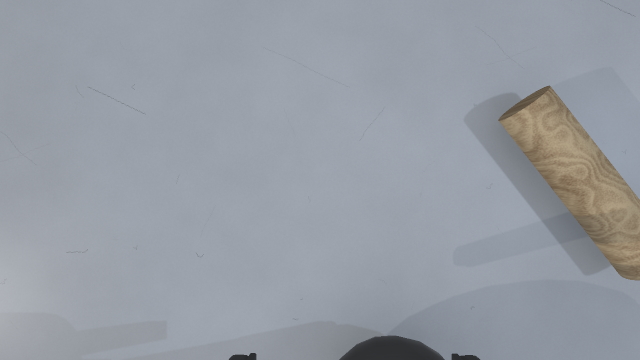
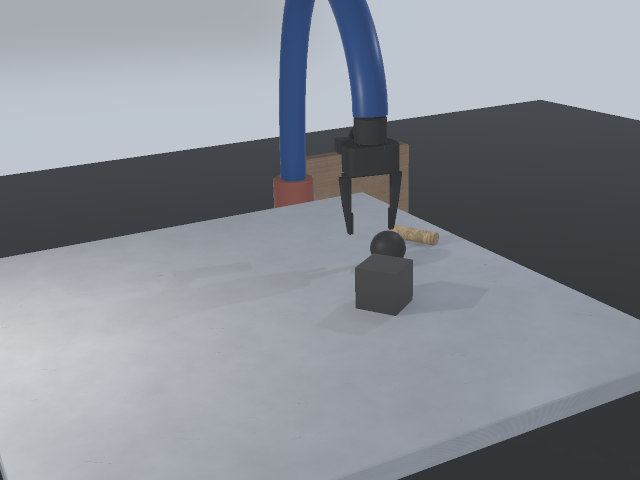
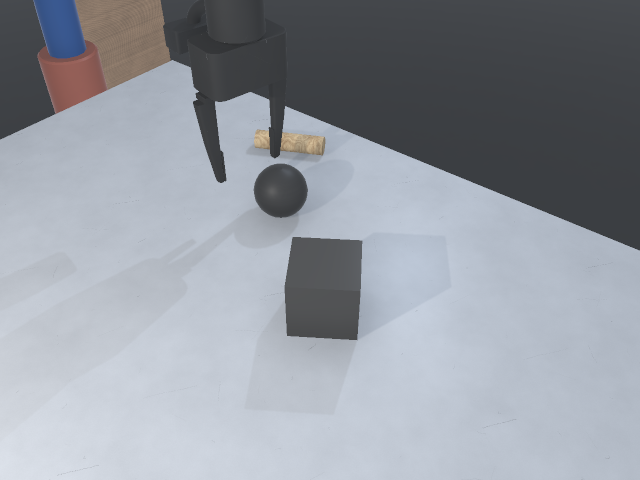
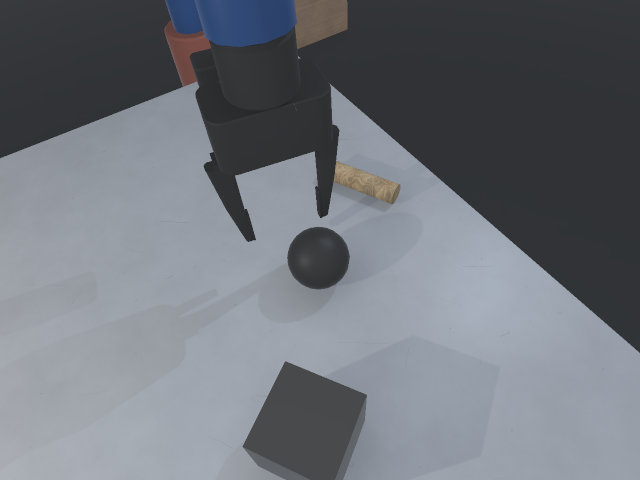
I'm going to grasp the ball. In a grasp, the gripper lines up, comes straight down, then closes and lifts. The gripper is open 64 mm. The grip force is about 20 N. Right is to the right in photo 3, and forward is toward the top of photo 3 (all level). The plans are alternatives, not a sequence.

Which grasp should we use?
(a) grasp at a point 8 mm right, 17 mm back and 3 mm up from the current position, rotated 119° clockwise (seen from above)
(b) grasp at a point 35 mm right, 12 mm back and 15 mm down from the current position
(b)

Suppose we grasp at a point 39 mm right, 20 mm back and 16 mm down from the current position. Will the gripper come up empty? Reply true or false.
false

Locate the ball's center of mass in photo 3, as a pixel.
[280, 190]

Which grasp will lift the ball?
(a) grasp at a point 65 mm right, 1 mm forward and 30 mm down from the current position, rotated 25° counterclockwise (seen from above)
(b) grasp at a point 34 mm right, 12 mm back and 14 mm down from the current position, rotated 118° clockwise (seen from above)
(b)

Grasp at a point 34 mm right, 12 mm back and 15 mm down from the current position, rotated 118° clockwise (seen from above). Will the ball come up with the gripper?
Yes
